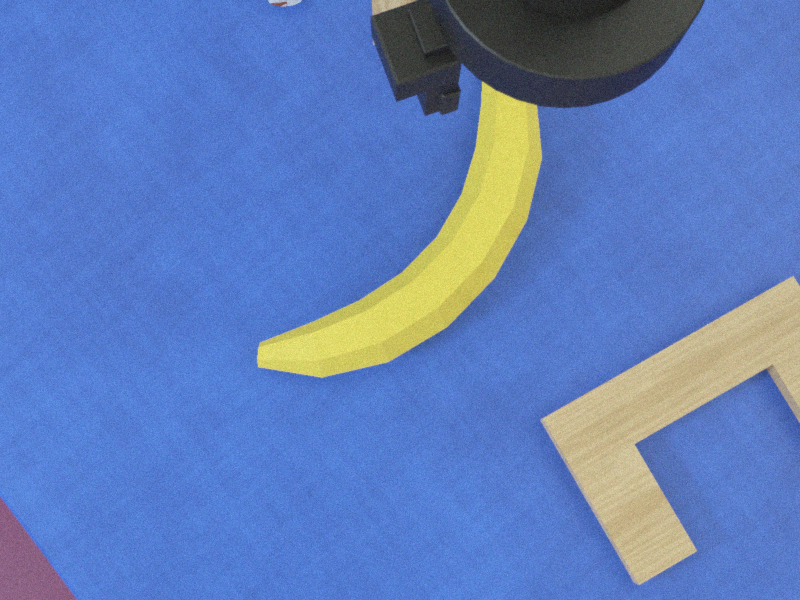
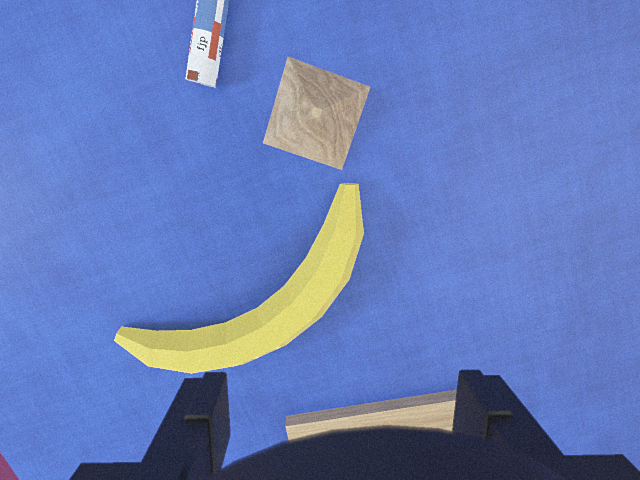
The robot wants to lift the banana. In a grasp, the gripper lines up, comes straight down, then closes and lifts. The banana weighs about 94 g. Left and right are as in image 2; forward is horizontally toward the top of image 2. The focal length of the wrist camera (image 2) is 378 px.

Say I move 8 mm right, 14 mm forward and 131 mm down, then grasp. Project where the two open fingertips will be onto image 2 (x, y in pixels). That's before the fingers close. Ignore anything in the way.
[283, 241] and [390, 242]

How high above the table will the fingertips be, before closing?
6 mm

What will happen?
It's held firmly, and lifts cleanly.
